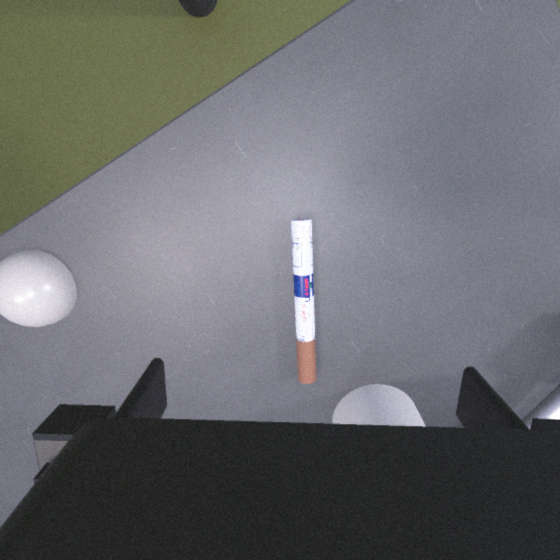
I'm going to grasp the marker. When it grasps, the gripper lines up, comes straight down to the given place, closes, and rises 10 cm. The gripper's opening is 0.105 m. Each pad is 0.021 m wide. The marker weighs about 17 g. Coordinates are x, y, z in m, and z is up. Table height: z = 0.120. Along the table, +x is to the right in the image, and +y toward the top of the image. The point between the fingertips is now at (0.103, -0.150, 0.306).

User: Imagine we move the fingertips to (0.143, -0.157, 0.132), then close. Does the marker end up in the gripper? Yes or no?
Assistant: No
